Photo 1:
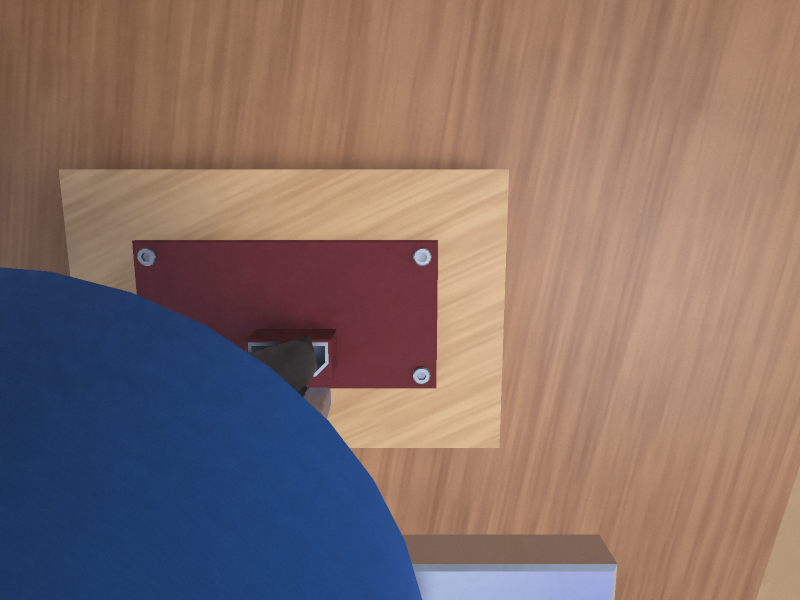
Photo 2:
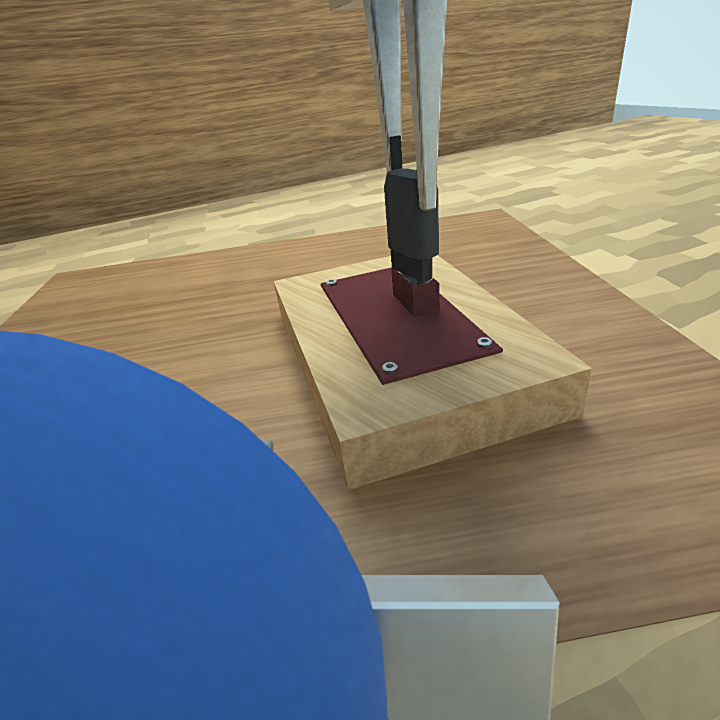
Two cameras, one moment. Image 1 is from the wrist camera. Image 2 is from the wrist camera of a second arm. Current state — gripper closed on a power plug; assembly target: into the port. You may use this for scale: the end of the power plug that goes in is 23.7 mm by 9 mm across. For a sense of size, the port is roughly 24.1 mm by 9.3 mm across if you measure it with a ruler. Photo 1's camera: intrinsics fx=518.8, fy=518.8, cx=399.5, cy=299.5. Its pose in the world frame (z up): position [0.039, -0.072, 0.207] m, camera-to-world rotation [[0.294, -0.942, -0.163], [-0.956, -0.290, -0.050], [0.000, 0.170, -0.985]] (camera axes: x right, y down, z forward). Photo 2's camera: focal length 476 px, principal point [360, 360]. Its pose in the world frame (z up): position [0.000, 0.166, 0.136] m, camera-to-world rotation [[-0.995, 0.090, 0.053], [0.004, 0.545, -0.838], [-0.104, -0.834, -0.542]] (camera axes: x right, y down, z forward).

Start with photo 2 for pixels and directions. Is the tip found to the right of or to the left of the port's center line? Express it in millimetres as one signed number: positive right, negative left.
-0.1
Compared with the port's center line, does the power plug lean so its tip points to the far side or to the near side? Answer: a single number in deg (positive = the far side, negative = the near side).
0
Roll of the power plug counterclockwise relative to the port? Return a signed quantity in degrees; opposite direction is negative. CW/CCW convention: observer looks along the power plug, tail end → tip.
16
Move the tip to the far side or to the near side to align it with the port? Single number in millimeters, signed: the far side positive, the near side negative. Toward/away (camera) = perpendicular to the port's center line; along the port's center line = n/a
2.8
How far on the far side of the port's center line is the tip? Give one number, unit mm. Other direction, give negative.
-2.8
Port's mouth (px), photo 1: [288, 359]
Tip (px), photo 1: [279, 358]
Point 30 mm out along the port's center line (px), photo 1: [265, 390]
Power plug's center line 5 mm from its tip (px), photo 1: [275, 362]
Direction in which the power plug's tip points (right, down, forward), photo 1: [0.00, -0.17, 0.99]
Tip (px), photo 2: [414, 272]
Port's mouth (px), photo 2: [414, 274]
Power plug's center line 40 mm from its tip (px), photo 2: [410, 186]
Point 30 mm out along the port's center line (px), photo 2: [411, 212]
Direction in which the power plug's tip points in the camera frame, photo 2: [0.10, 0.83, 0.54]
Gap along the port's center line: 2.1 mm
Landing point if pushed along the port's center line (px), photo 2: [414, 276]
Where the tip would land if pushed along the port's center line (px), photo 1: [280, 356]
